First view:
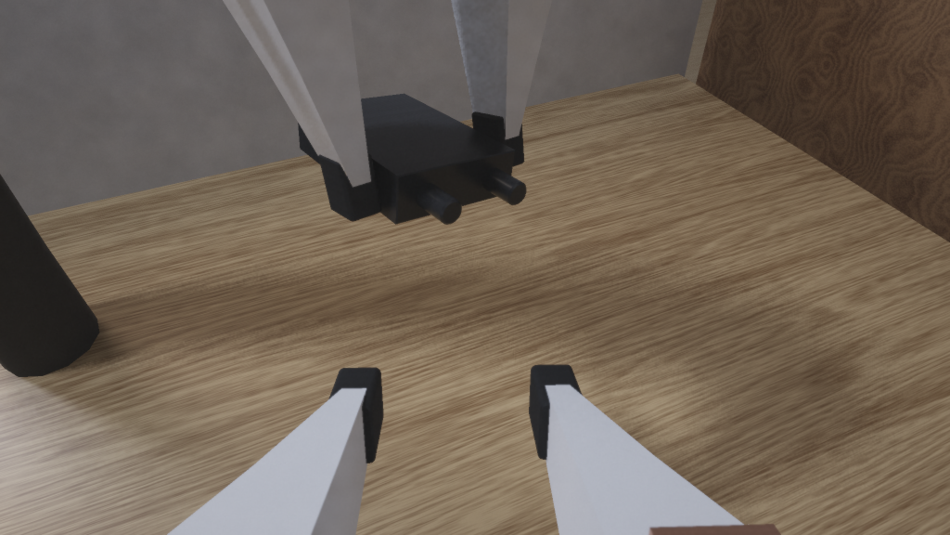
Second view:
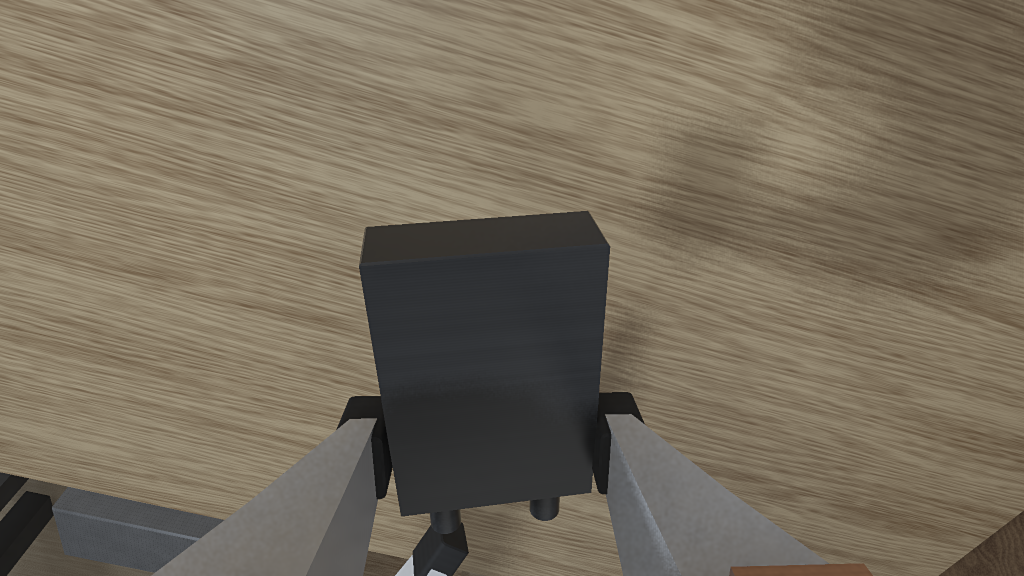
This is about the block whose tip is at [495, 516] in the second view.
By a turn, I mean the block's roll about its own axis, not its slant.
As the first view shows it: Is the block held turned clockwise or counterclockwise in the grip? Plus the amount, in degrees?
clockwise, 5.9 deg

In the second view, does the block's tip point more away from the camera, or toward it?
away

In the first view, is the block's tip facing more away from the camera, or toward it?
toward

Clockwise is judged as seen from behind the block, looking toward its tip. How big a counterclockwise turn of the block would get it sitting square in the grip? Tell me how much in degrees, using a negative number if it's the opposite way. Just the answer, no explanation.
-5.9

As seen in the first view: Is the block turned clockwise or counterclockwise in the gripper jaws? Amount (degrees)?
clockwise, 5.9 deg
